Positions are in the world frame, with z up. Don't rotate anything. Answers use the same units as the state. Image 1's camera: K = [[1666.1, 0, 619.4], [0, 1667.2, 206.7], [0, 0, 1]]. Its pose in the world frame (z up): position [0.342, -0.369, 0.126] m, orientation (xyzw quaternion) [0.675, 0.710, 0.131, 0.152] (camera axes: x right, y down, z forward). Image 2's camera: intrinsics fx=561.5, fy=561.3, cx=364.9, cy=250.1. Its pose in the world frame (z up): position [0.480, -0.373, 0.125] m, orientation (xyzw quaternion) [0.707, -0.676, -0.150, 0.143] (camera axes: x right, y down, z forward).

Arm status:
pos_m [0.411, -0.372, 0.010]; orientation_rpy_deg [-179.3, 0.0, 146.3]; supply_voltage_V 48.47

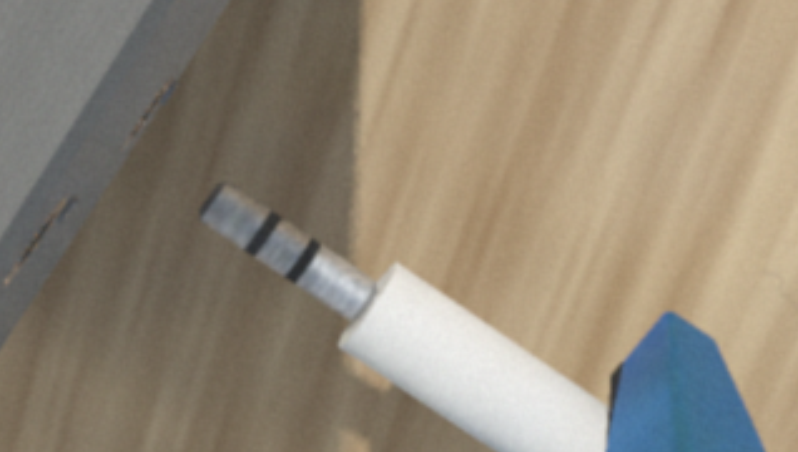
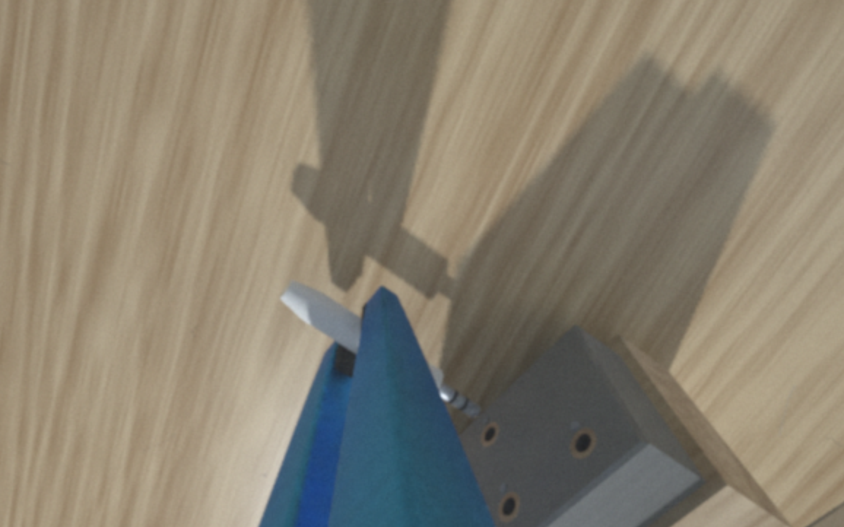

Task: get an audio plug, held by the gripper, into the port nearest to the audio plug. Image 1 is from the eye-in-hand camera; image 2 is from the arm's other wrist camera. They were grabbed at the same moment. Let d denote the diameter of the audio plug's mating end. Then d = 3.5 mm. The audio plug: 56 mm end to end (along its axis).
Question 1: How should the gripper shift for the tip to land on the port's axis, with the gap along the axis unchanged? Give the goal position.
[0.408, -0.370, 0.010]
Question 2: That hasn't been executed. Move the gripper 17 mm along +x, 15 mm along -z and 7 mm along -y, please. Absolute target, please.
[0.428, -0.379, -0.005]
